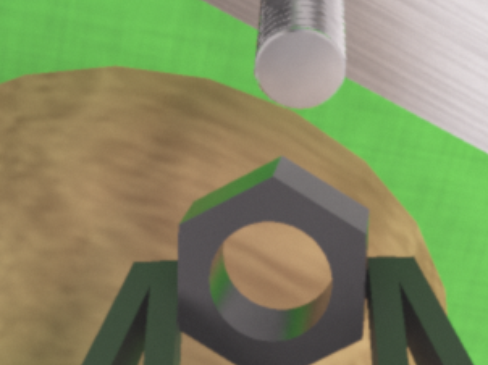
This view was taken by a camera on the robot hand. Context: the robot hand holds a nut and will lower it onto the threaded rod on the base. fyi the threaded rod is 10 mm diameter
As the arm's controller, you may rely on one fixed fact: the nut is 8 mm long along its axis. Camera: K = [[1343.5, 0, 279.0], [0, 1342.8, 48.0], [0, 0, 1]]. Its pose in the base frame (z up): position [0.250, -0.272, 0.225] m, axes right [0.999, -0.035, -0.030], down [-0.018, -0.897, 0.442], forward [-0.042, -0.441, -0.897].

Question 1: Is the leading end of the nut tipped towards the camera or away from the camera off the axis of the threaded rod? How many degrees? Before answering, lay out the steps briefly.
Leading end at [280, 253]
10 mm back along its center line: [268, 287]
If it were straight, that would be at [276, 322]
The difference has a component of 30.2 px towards the camera
At about 9.61 px/mm, that's 30.2 / 9.61 = 3.1 mm
Its back end leans asin(3.1 / 10) = 18° that way, so its leading end points away from the camera
So: 18° away

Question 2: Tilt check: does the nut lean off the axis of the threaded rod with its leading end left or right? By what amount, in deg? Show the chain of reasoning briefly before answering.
Leading end at [280, 253]
10 mm back along its center line: [268, 287]
If it were straight, that would be at [276, 322]
The difference has a component of 9.4 px left
At about 11.84 px/mm, that's 9.4 / 11.84 = 0.8 mm
Its back end leans asin(0.8 / 10) = 5° that way, so its leading end points right
So: 5° right

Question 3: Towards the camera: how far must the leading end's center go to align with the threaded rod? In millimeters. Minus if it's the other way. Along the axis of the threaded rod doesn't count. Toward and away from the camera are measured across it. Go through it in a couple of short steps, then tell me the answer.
Leading end at [280, 253], threaded rod at [299, 70]
Gap along the axis ≈ 24.4 mm
Pushed straight on, it lands at [286, 122]
Its miss has a component of 53.0 px away from the camera
Scale that way ≈ 8.26 px/mm
Offset = 53.0 / 8.26 = 6.4 mm
So: +6.4

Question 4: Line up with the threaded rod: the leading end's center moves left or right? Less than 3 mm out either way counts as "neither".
neither

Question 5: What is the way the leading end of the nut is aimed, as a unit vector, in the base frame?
[0.06, -0.32, -0.95]

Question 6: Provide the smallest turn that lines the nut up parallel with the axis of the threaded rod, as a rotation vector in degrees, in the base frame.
[19, 3, 0]

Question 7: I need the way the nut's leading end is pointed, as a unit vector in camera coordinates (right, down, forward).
[0.10, -0.13, 0.99]

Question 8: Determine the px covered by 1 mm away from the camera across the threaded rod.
8.4

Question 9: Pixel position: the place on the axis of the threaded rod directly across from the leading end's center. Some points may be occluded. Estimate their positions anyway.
[295, 194]
